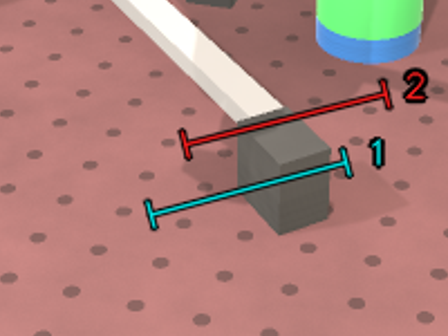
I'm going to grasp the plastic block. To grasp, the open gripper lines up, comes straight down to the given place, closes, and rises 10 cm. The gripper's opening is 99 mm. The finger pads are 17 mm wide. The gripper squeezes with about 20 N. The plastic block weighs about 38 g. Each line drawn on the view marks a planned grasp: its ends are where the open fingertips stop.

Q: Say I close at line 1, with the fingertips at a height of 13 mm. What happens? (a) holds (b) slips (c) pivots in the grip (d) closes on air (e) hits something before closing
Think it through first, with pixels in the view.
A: Open fingertips: (151, 214) and (346, 162)
Way in: clear.
The fingers overlap it by 27 mm from their tips.
Width at the pads: 26 mm
Once gripped, the pads press on it head-on.
Weight: about 38 g
Center of mass: (282, 170), 2 mm horizontally from the middle of where it's gripped
The pads can hold that.
Answer: a
